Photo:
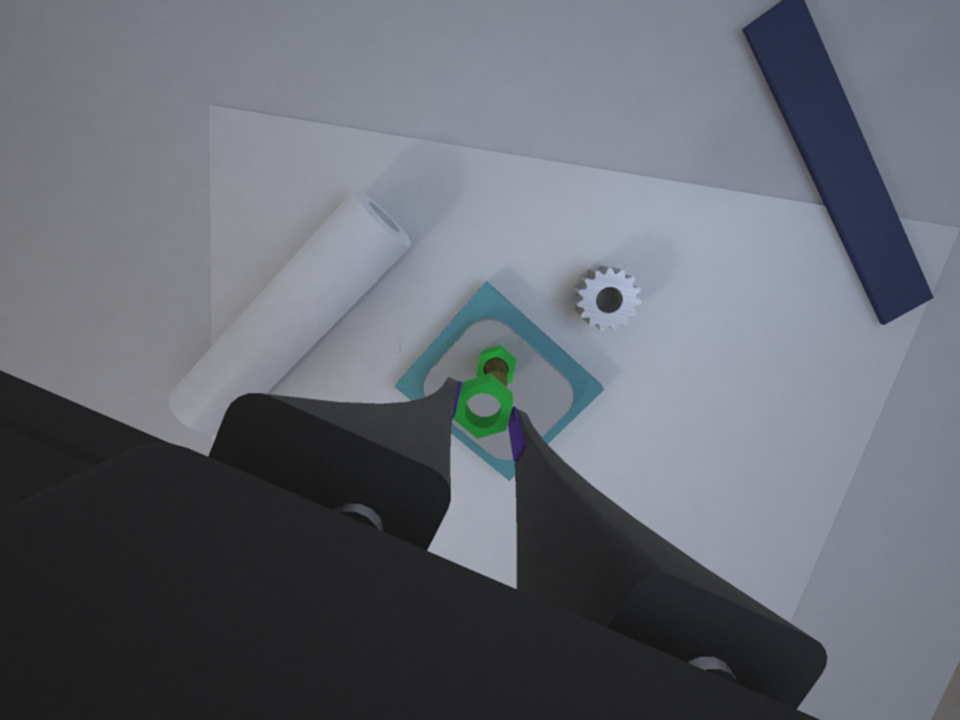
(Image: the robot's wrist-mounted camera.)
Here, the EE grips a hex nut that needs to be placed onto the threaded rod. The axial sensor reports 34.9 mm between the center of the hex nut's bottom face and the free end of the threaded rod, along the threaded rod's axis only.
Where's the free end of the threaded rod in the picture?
x=495, y=383

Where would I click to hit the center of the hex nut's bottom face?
x=484, y=400

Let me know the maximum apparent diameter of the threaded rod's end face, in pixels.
24 px

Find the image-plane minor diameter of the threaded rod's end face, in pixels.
23 px

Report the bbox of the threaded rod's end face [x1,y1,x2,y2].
[483, 371, 507, 394]

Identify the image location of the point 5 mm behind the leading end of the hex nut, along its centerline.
x=483, y=406

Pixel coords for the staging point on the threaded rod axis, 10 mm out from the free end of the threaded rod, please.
x=494, y=391

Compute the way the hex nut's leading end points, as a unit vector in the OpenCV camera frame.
[0.04, -0.26, 0.97]

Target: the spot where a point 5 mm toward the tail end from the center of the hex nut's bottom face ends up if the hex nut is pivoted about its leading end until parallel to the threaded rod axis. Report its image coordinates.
x=483, y=406

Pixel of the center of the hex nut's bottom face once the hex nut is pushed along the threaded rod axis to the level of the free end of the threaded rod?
x=488, y=368

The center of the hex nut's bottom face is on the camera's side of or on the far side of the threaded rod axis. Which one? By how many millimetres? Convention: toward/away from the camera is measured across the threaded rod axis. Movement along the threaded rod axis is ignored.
camera's side, 6 mm
